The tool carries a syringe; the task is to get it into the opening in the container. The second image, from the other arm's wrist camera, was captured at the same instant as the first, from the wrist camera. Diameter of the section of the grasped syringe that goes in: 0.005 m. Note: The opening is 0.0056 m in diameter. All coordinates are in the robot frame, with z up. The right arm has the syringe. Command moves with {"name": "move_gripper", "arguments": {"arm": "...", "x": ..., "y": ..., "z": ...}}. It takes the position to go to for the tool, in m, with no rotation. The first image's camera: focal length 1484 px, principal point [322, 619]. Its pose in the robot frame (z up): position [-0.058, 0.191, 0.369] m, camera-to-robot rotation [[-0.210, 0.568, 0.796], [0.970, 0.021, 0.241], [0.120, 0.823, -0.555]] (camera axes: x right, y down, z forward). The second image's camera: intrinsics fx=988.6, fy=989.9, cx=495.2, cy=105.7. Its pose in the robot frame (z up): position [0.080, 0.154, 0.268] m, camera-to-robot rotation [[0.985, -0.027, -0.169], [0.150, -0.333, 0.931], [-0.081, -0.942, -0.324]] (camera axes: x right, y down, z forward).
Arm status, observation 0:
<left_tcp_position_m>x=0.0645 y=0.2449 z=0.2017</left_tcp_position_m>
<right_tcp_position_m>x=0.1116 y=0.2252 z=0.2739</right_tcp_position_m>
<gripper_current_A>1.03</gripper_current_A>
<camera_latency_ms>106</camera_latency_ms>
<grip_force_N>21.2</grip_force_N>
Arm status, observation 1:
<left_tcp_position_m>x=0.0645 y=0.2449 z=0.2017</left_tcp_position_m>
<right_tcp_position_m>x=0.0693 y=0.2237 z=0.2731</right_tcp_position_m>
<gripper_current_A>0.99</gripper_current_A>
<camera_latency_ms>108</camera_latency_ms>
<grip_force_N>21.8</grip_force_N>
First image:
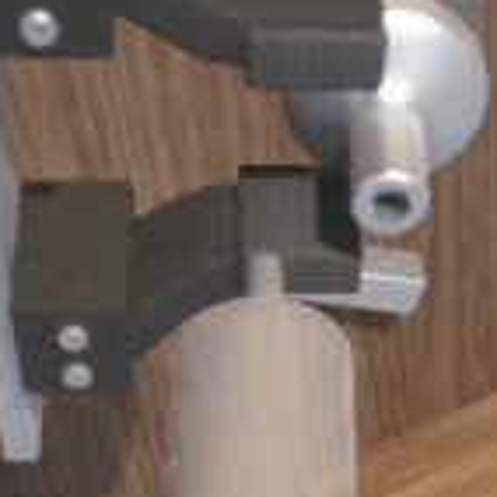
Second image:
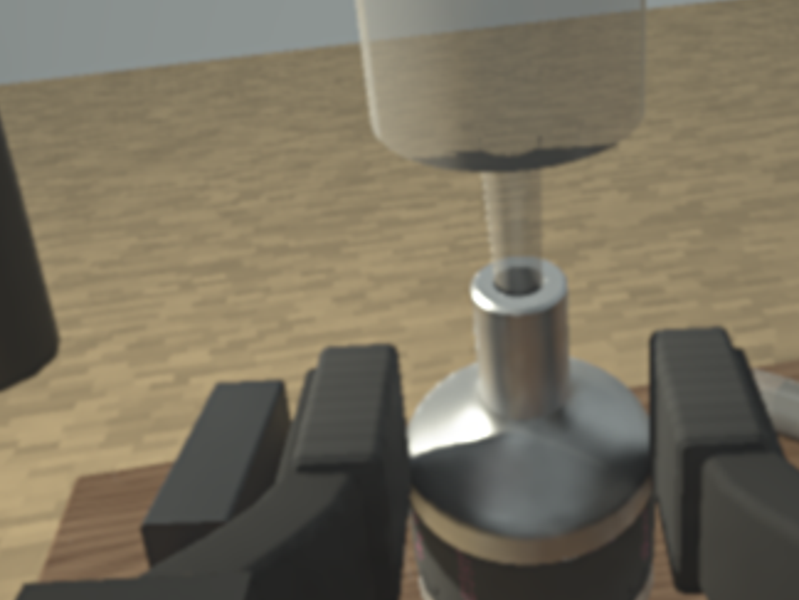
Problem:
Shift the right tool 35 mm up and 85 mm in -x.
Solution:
{"name": "move_gripper", "arguments": {"arm": "right", "x": -0.0157, "y": 0.2237, "z": 0.3081}}
